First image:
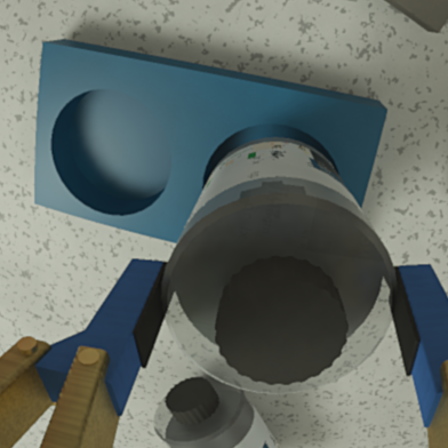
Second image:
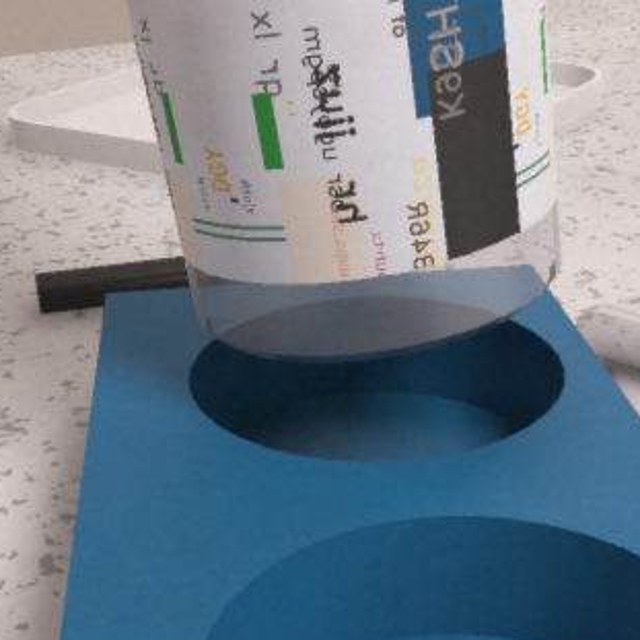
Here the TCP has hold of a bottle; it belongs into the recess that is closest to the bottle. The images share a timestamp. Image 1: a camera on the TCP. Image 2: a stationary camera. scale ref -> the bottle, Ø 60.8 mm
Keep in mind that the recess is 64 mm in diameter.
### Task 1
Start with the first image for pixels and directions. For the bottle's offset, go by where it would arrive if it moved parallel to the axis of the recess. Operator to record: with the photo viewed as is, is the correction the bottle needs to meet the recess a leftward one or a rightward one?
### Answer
Leftward

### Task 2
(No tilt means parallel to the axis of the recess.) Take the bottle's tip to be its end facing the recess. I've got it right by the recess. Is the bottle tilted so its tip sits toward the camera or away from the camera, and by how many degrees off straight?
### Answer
Tip away from the camera, 7°

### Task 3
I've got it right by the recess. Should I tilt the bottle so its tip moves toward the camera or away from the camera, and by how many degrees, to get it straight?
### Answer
Tip toward the camera, 7°

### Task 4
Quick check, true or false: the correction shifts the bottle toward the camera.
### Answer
True

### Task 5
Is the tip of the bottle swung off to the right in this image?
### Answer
No.

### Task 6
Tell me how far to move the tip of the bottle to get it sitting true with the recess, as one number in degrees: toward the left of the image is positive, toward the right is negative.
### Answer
-3°
